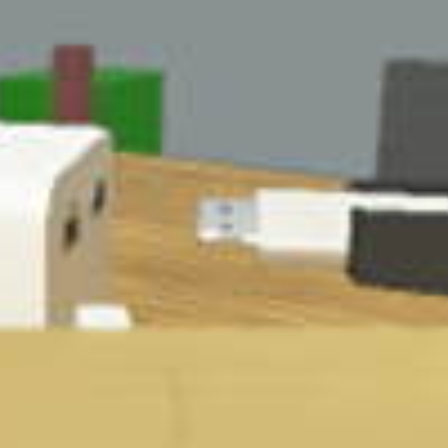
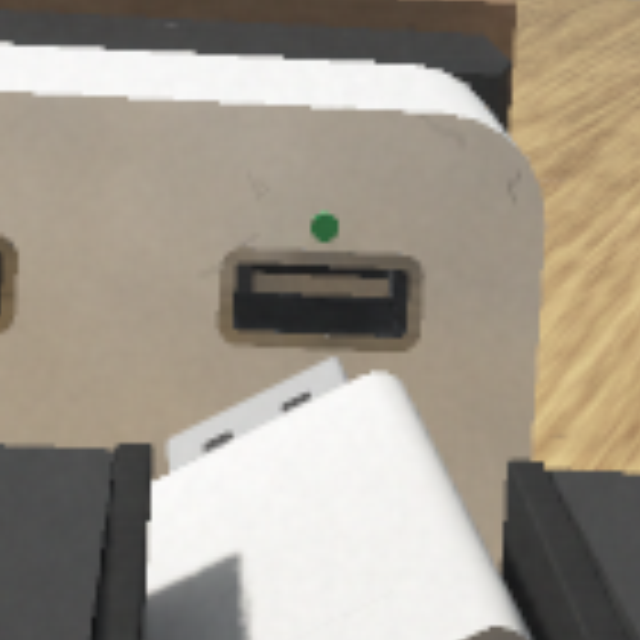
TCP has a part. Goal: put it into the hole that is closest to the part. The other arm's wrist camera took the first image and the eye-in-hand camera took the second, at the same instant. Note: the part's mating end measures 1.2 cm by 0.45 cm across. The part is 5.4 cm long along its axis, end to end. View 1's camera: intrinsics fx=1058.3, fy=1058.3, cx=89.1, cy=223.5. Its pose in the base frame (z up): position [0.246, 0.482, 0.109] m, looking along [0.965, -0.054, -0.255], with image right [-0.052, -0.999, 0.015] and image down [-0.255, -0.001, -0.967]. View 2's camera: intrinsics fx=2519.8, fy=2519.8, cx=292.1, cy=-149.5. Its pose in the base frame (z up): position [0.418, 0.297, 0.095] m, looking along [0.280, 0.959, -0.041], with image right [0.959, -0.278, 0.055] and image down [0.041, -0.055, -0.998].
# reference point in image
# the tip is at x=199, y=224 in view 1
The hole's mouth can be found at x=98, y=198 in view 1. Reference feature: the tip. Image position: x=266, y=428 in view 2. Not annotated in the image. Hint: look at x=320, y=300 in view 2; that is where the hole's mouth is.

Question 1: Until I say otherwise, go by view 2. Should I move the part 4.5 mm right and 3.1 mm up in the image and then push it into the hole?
No. Tilt the part's rear end 3 degrees left, pivoting on its tip. Twist it 29 degrees clockwise, as seen from its rear end. Then make that move, and slide it straight in.
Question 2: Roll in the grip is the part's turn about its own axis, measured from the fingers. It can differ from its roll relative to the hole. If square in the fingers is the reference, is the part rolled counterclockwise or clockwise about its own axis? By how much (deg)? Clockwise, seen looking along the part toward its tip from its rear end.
29 degrees counterclockwise
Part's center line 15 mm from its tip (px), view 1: x=270, y=227
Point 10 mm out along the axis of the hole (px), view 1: x=144, y=200
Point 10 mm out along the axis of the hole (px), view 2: x=327, y=332
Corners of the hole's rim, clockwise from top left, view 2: x=235, y=261, x=409, y=269, x=405, y=338, x=232, y=330
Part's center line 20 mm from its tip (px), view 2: x=293, y=529
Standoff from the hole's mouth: 22.5 mm
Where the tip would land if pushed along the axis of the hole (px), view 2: x=258, y=343
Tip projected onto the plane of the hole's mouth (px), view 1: x=94, y=217
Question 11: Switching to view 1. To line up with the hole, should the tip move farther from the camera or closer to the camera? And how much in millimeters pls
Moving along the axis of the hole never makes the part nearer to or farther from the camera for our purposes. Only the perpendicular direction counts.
3.4 mm farther
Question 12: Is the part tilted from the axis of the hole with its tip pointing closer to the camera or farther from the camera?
Closer
